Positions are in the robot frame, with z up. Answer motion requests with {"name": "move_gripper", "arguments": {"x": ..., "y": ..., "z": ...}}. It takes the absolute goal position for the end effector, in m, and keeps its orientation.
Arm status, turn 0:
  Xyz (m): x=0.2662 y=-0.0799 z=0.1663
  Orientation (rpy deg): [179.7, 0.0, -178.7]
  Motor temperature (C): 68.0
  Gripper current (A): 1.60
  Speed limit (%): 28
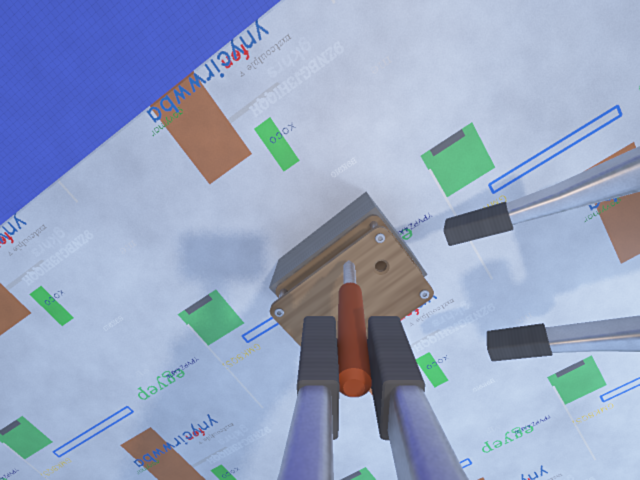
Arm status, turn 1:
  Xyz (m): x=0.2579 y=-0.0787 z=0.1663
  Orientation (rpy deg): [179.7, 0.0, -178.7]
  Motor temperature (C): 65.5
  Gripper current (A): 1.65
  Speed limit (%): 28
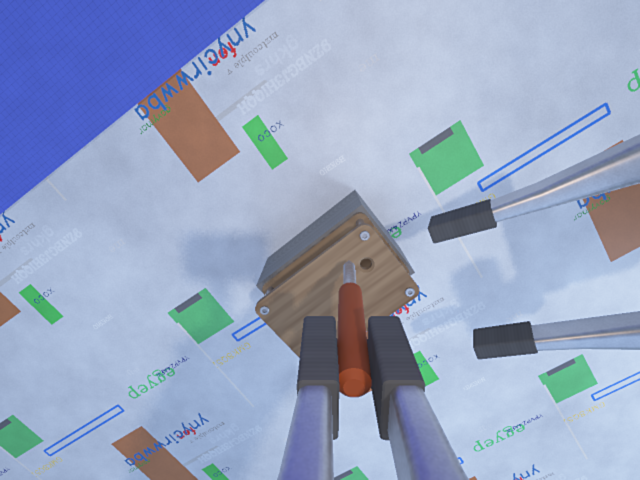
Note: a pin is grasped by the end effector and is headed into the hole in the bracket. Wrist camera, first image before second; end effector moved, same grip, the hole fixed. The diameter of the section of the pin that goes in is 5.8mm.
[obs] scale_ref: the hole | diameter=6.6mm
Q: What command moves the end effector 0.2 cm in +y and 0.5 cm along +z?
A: {"name": "move_gripper", "arguments": {"x": 0.2579, "y": -0.0767, "z": 0.1713}}

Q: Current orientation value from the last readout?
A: [179.7, 0.0, -178.7]
